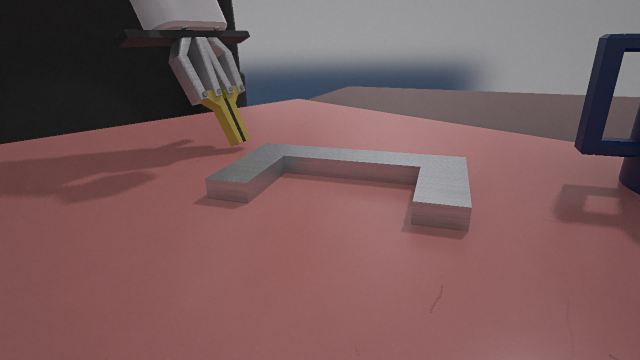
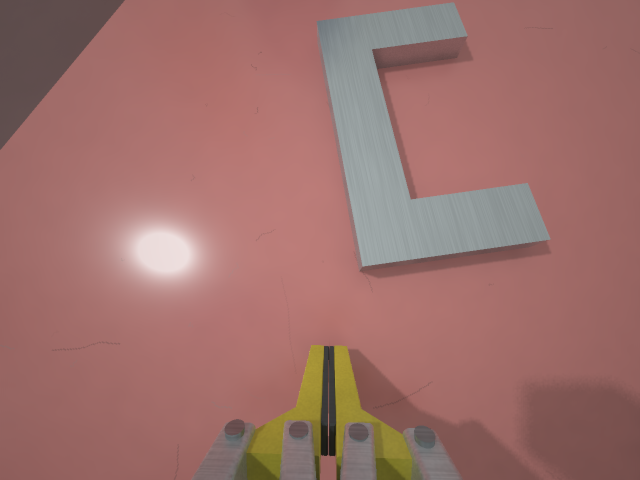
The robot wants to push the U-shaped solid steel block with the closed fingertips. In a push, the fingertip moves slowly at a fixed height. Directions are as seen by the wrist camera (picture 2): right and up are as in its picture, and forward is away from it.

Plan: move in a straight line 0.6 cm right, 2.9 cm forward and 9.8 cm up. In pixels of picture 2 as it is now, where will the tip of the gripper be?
(338, 136)

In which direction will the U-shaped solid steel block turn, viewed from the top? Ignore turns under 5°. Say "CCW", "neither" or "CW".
neither

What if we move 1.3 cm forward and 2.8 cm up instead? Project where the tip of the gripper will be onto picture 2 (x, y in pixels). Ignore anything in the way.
(328, 281)

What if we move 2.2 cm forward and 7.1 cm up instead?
(327, 188)
